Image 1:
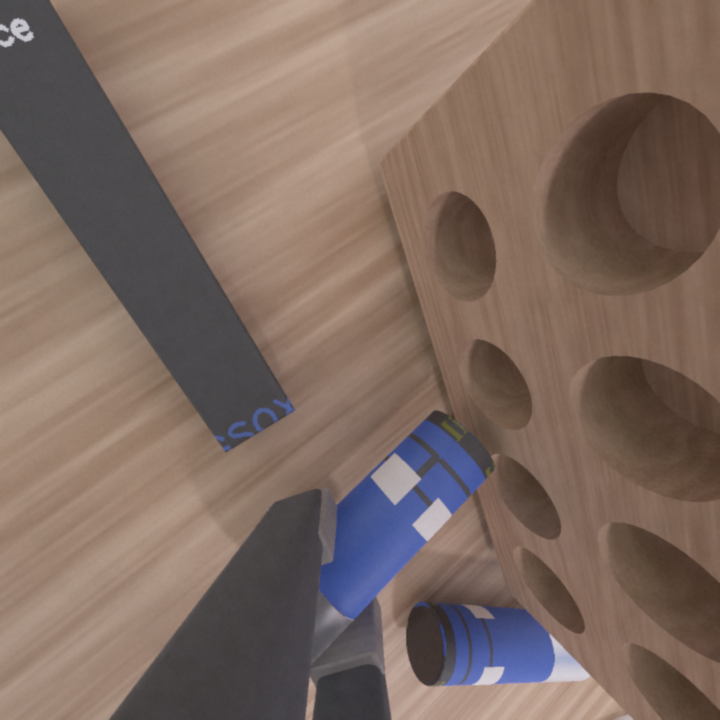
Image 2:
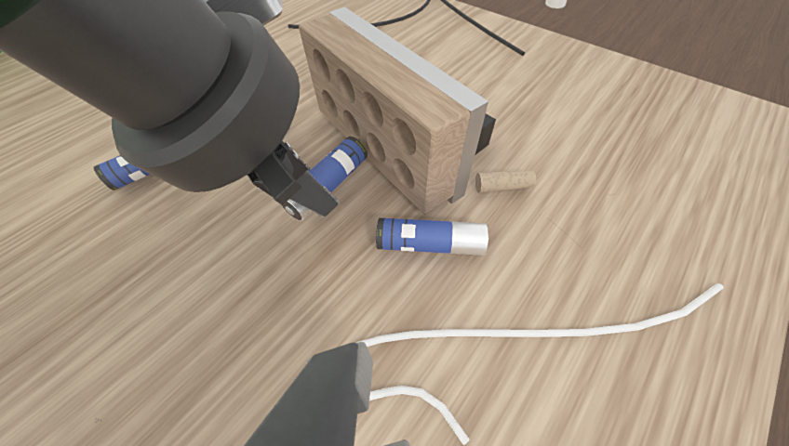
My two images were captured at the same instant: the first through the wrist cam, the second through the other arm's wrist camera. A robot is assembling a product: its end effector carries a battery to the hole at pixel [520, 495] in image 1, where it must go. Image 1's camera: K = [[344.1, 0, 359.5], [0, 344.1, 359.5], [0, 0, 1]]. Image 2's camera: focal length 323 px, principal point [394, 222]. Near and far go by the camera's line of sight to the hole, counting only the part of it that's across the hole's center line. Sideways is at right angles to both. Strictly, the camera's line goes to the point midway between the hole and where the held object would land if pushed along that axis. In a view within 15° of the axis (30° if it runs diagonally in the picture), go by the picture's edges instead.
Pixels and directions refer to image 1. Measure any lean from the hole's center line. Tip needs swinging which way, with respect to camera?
Away from the camera.

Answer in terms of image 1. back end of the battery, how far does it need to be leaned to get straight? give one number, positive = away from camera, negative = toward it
-11.7°
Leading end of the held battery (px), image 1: [463, 438]
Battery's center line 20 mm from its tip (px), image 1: [409, 493]
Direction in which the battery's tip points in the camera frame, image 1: [0.74, -0.65, 0.18]
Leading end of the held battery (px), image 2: [356, 147]
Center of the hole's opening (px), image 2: [375, 147]
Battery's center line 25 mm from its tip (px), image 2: [335, 168]
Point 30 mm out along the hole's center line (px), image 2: [340, 167]
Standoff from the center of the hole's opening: 6 mm
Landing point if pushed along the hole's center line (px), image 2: [363, 144]
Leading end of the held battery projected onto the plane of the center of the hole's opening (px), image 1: [482, 428]

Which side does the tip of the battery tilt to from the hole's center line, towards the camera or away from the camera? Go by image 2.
Away

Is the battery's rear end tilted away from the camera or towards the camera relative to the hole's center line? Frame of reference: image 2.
Towards

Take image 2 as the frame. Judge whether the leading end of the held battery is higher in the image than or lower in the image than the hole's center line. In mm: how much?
Higher, 6 mm
